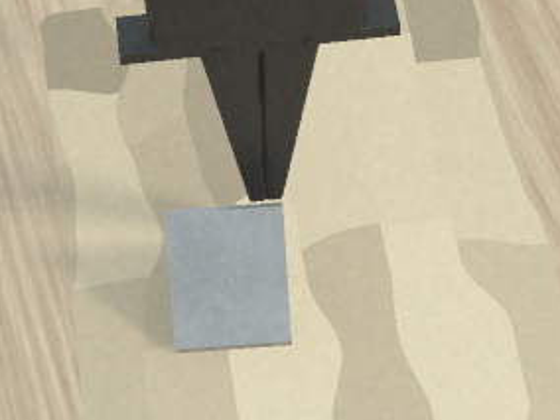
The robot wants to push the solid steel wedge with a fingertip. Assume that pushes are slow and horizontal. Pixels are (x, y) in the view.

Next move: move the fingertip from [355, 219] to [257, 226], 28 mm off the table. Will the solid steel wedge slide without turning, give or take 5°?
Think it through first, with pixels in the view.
In the view, it goes mostly left.
The center of mass is at [228, 275]. Projected to the push's height, it's at [226, 257].
The push's line passes above the center of mass.
Pushing left, above the center of mass, turns it counterclockwise.
Answer: No.
